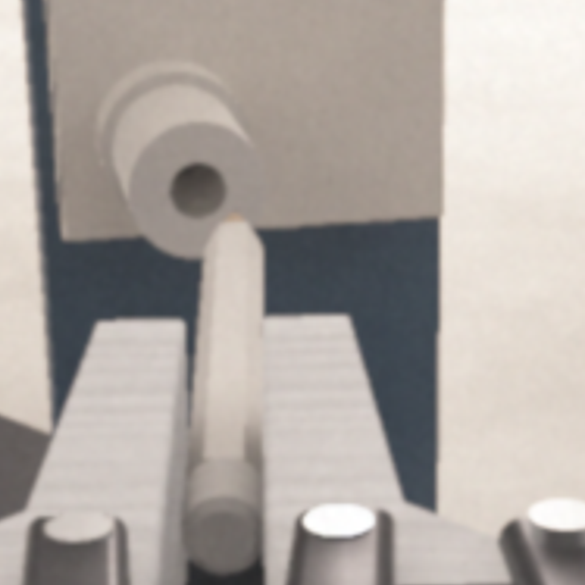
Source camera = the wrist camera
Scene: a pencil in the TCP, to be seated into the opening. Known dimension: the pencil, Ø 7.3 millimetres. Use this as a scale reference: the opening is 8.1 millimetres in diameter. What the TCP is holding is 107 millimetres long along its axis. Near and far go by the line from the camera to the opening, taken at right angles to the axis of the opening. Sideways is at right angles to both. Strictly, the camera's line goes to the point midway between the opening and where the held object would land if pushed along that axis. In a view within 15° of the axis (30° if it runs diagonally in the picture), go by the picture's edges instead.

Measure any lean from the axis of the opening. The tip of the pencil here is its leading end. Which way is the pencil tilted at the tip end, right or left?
Right
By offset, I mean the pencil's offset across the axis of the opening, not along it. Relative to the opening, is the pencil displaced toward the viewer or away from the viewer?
Away from the viewer
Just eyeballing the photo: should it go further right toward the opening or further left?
It should go further left.
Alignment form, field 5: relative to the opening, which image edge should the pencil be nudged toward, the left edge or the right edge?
Left edge
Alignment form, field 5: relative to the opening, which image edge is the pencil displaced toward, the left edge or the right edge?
Right edge
